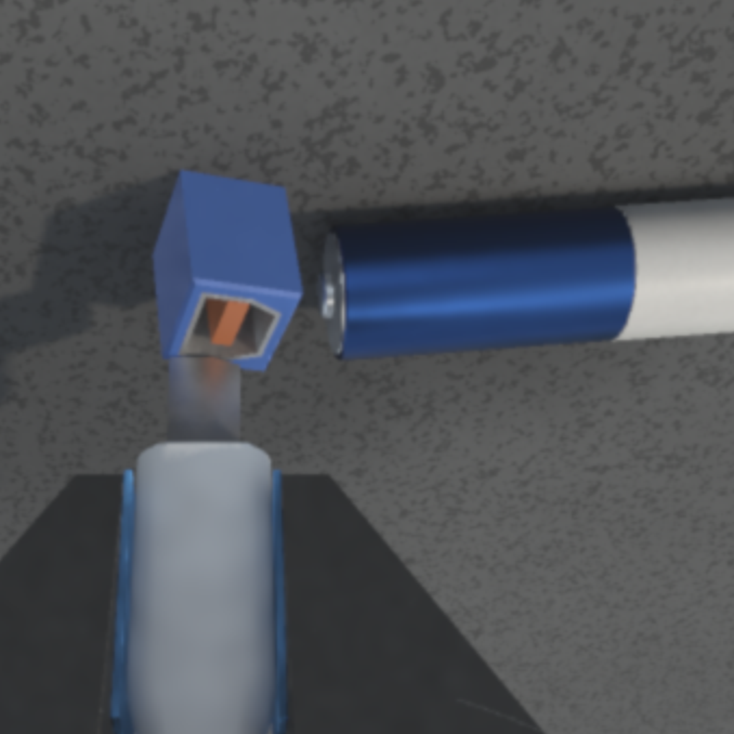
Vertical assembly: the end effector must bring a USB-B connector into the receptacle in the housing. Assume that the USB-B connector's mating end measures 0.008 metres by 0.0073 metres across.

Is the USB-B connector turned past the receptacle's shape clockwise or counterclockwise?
counterclockwise
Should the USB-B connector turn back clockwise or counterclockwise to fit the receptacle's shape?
clockwise
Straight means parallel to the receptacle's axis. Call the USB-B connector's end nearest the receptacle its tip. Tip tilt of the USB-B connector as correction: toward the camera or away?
As correction, the tip should be tilted 2.5° toward the camera.
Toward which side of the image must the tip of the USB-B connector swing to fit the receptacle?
Left
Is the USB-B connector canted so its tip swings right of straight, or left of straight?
Right
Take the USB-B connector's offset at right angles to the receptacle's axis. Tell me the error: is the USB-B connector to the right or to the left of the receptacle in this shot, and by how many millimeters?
To the left, 3.2 millimeters
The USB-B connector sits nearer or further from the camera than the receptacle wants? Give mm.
Further, 6.8 mm.
